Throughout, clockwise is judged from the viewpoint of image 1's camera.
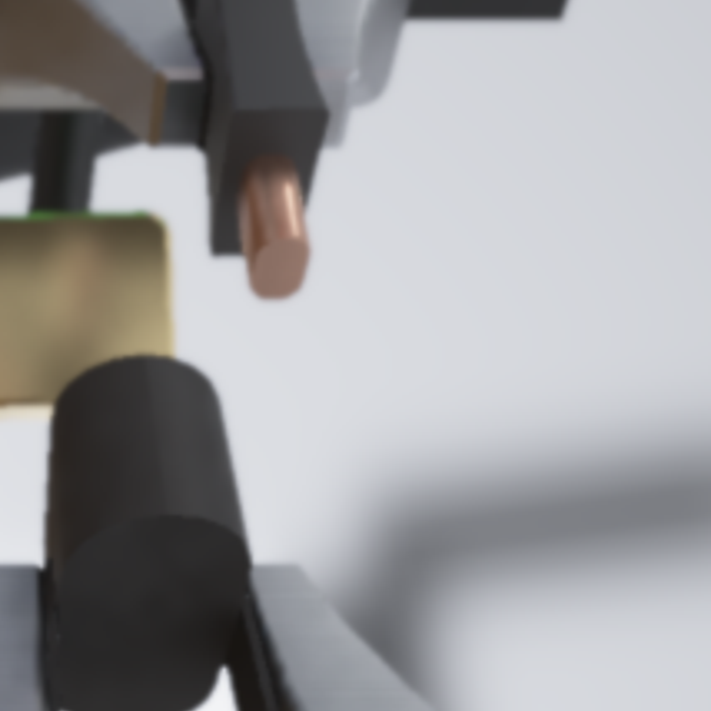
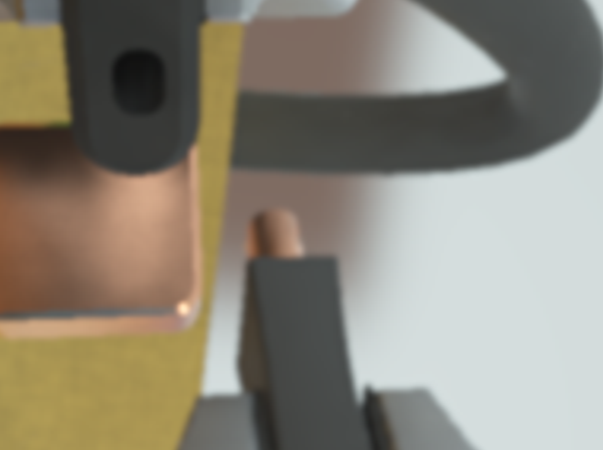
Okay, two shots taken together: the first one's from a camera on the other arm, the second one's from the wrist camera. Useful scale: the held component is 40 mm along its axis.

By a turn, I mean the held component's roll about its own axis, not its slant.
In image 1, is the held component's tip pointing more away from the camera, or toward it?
Toward
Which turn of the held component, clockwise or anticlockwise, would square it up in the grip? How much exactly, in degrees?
3° clockwise
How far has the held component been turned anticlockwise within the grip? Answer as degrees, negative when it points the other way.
3
